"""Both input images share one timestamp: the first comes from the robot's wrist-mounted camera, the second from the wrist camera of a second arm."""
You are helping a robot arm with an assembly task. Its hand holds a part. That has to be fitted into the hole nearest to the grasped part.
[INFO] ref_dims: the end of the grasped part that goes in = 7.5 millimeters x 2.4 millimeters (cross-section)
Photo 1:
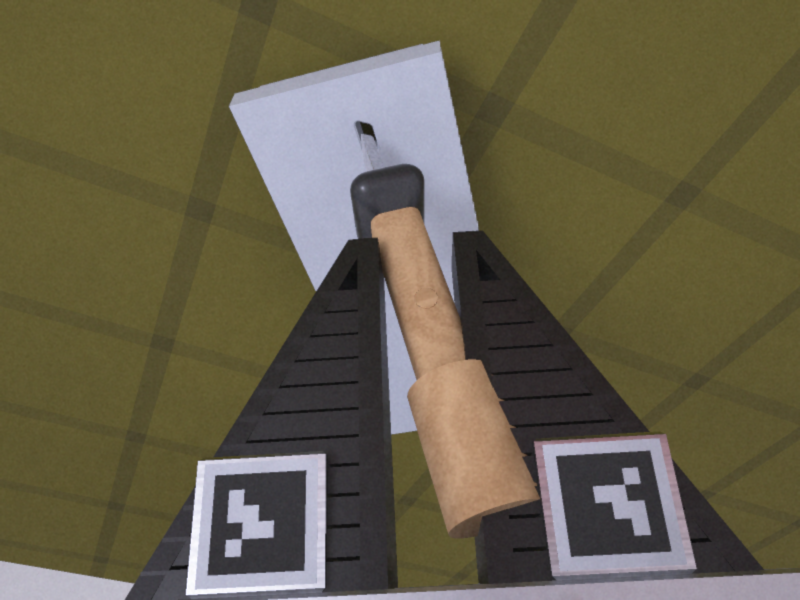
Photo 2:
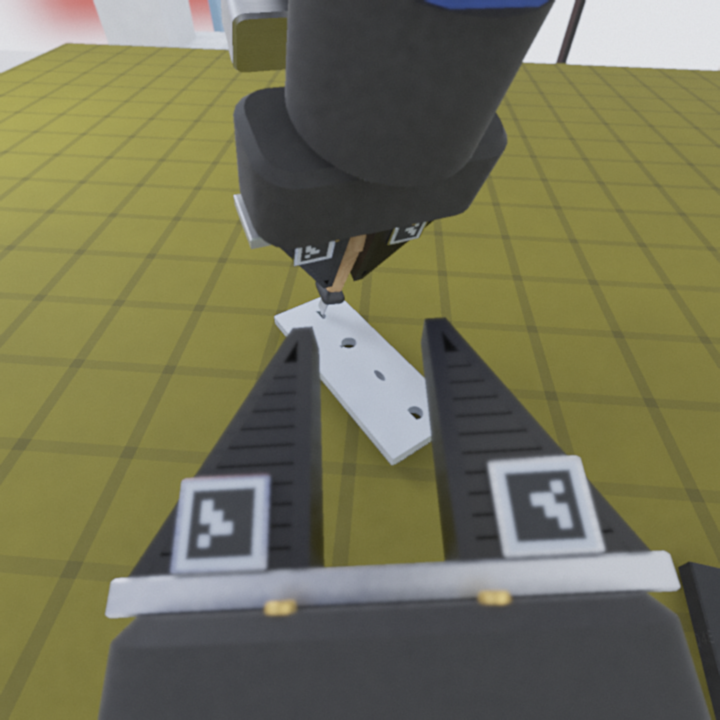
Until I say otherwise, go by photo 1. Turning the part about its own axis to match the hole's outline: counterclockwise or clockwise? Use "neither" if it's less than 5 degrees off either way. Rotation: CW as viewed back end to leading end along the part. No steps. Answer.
Counterclockwise
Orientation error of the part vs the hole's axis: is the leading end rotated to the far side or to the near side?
Near side
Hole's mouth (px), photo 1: (368, 139)
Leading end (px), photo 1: (367, 146)
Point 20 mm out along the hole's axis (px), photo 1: (363, 194)
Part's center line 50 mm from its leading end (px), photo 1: (444, 366)
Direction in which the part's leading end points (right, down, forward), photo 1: [-0.26, -0.81, 0.53]
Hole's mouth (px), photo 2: (321, 314)
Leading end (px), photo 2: (321, 309)
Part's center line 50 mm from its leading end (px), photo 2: (350, 245)
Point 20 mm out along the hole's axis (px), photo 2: (320, 286)
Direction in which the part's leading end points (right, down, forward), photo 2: [-0.34, 0.52, 0.78]
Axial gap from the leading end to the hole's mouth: 3.1 mm
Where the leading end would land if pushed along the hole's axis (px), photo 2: (321, 314)
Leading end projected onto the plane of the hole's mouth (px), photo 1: (368, 139)
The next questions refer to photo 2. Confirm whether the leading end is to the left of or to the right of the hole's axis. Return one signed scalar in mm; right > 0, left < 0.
+0.1
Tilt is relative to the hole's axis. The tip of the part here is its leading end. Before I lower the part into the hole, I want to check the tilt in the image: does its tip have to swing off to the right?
Yes
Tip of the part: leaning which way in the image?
Left
